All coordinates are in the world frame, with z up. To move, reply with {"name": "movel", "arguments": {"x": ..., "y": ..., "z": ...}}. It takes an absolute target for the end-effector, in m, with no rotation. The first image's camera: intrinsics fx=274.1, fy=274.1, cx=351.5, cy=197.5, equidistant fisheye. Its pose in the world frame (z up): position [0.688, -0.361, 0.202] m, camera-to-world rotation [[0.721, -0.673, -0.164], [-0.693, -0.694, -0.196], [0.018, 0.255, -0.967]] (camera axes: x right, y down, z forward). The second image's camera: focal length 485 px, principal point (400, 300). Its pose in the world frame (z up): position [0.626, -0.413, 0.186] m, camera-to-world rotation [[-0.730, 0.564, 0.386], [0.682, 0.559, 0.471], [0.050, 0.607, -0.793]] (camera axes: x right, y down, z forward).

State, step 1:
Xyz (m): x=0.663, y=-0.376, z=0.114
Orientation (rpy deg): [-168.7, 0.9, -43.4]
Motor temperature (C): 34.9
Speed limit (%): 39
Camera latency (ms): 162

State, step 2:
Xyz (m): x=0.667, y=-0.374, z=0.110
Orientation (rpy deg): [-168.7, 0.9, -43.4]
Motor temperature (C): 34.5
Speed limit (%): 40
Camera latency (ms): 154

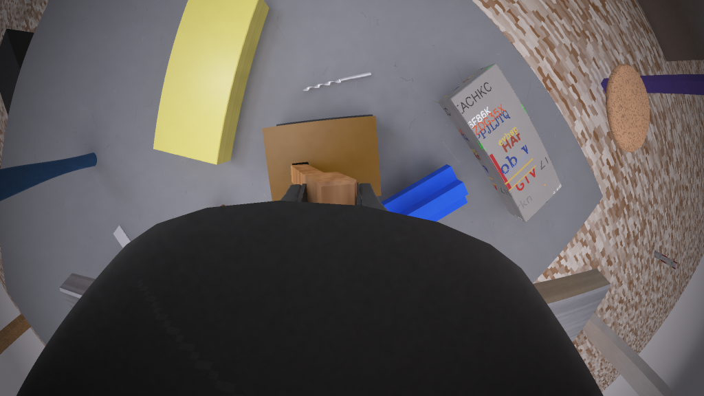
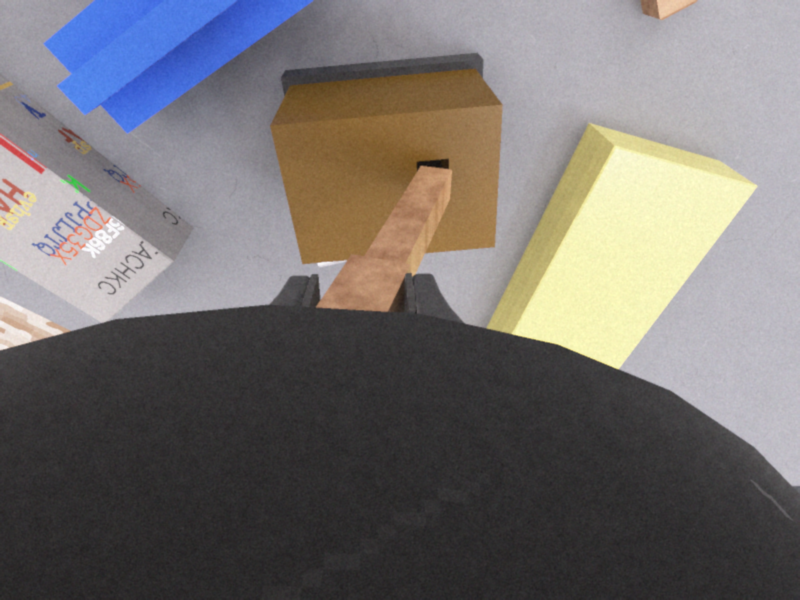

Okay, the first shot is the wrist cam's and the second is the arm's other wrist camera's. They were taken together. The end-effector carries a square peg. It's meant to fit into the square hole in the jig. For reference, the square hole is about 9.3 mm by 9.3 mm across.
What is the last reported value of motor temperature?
34.5 C
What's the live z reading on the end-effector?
0.110
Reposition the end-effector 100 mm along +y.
{"name": "movel", "arguments": {"x": 0.667, "y": -0.274, "z": 0.110}}
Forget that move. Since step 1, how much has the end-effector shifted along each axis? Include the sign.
x=0.004, y=0.002, z=-0.004
